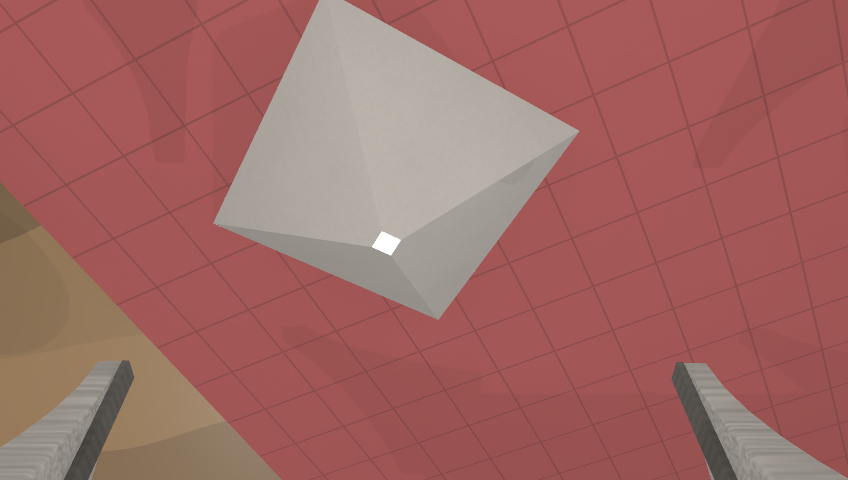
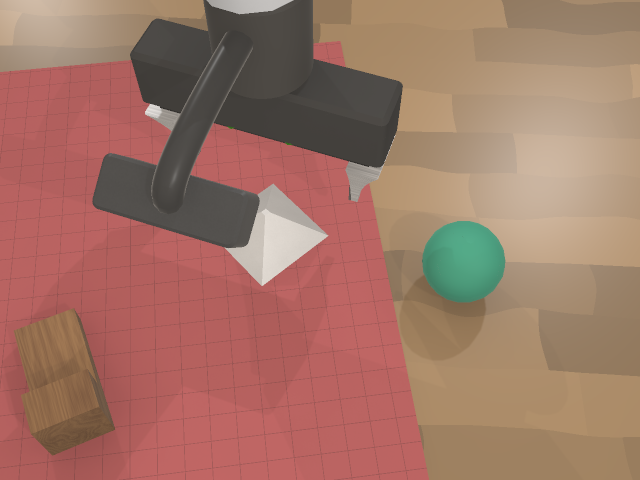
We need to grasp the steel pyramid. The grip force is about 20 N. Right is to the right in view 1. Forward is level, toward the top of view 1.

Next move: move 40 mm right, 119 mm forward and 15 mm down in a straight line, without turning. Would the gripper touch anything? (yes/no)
no
